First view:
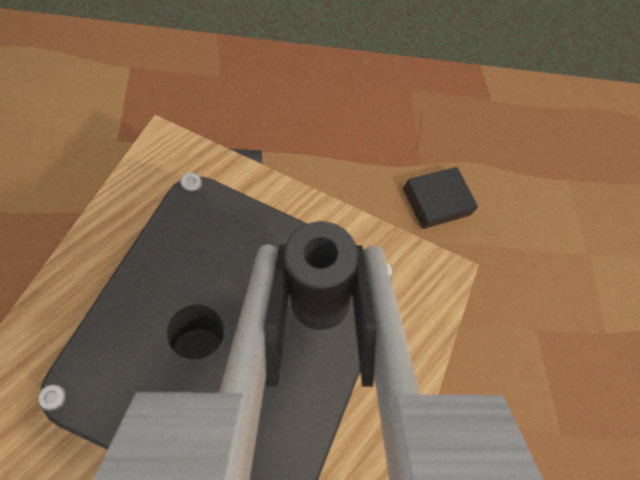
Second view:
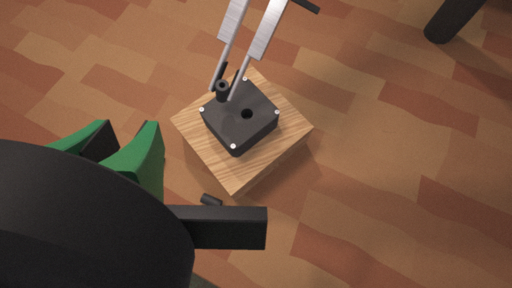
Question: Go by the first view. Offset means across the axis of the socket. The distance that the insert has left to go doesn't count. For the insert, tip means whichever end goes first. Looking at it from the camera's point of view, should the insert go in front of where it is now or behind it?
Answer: front

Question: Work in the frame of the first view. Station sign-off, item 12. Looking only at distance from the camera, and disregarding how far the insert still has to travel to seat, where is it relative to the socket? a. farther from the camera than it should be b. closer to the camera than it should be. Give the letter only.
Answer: a

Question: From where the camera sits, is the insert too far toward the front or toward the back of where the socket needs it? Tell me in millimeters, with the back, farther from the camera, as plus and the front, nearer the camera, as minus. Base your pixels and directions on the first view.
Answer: +8.5 mm

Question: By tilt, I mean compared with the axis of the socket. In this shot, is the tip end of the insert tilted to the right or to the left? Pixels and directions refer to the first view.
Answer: It's tilted to the right.

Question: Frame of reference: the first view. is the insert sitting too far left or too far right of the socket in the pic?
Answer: too far right

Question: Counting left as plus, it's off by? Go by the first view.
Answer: -31.8 mm

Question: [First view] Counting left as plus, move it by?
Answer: 31.8 mm
